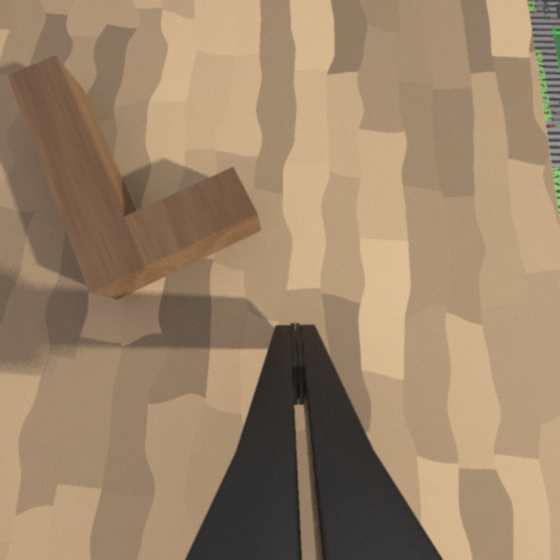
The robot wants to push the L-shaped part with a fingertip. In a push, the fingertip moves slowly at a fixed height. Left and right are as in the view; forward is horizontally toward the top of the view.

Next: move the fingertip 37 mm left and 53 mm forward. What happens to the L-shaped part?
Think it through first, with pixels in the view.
The push goes from (295, 340) to (200, 205).
In the view, it goes mostly up.
The center of mass is at (119, 190).
The push's line passes right of the center of mass.
Pushing up, right of the center of mass, turns it counterclockwise.
Answer: It slides, and turns counterclockwise by about 10° (seen from above).

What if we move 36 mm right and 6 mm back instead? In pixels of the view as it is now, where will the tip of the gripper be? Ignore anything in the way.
(396, 358)

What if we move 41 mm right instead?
(408, 340)
